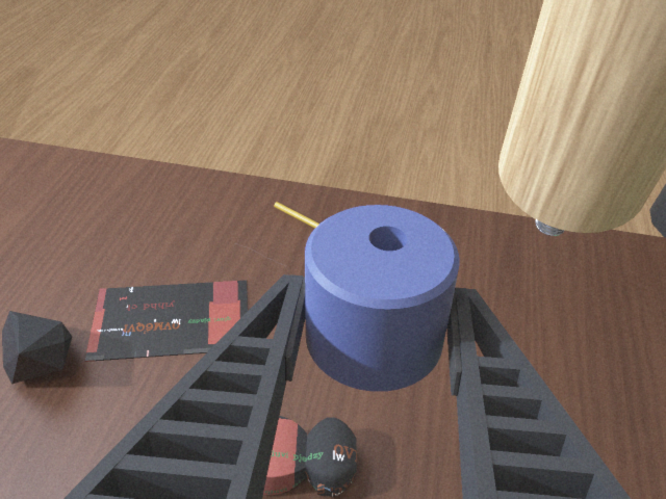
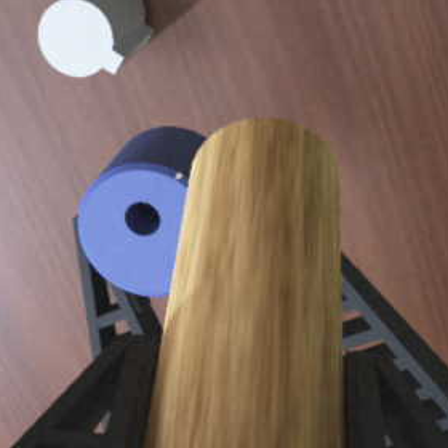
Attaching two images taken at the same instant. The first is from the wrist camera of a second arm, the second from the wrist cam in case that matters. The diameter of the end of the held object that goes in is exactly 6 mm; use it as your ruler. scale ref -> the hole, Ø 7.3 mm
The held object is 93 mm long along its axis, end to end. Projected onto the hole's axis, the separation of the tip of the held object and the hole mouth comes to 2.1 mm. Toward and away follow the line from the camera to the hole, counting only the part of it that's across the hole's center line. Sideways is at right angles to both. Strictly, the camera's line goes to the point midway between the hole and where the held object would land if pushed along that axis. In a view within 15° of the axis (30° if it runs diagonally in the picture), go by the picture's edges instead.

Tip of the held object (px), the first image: (550, 224)
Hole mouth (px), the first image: (387, 238)
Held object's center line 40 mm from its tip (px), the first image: (622, 57)
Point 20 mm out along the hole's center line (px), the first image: (397, 148)
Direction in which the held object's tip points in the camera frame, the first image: [0.02, 0.56, 0.83]
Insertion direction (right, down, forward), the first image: [-0.02, 0.75, 0.66]
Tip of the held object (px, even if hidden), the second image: (268, 135)
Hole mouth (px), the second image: (142, 219)
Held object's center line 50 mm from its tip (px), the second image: (253, 318)
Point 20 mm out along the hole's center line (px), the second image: (114, 261)
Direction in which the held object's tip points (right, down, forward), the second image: [0.11, -0.65, 0.76]
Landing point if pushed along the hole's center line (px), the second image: (269, 132)
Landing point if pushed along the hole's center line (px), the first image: (548, 232)
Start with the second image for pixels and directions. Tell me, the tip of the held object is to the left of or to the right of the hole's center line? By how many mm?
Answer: Right, 13 mm
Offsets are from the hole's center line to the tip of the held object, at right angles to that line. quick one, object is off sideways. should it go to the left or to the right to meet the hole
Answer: to the left
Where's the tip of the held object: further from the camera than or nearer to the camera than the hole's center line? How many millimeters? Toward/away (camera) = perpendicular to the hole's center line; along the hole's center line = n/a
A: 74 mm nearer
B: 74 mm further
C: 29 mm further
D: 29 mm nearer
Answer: D
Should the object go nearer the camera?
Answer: No
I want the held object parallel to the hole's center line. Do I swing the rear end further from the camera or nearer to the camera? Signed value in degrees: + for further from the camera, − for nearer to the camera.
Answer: -9
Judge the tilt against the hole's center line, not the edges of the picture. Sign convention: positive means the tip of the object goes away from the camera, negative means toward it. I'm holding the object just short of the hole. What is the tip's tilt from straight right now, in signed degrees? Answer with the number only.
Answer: -9
